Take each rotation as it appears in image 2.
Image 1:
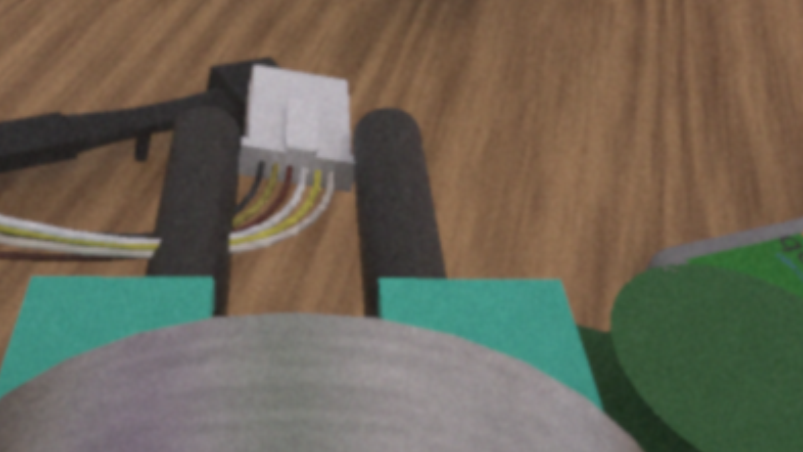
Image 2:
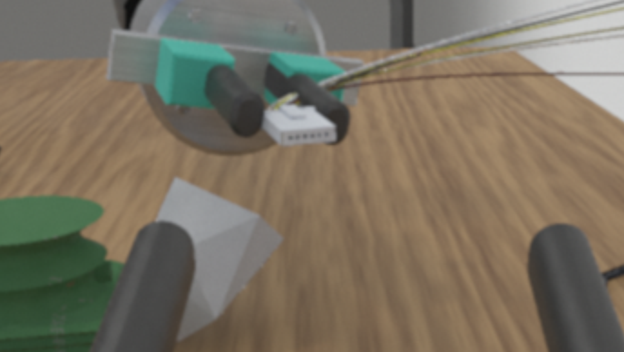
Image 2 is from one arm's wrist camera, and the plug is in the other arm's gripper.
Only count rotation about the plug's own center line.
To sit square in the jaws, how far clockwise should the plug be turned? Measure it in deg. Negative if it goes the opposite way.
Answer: 11
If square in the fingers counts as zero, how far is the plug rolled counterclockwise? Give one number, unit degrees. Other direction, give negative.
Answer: 11
